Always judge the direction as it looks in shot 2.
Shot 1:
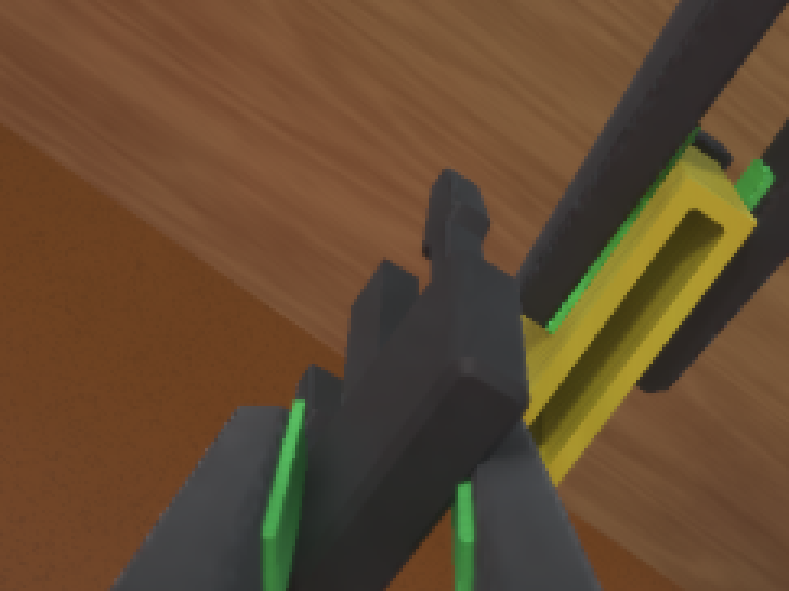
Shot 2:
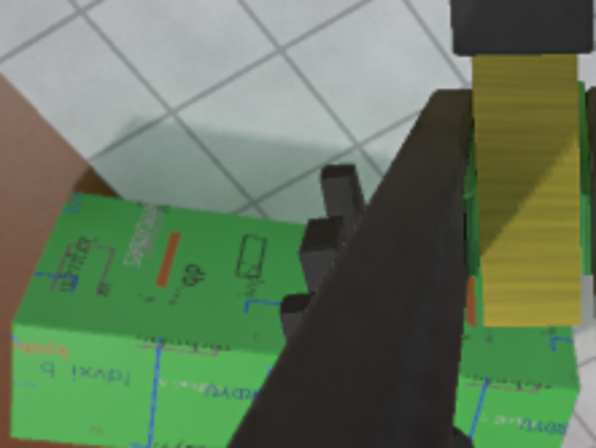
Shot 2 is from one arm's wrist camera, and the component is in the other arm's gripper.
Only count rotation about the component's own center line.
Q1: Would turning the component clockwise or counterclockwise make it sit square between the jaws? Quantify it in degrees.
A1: Clockwise, 32 deg
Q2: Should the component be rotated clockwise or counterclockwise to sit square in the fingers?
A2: Clockwise
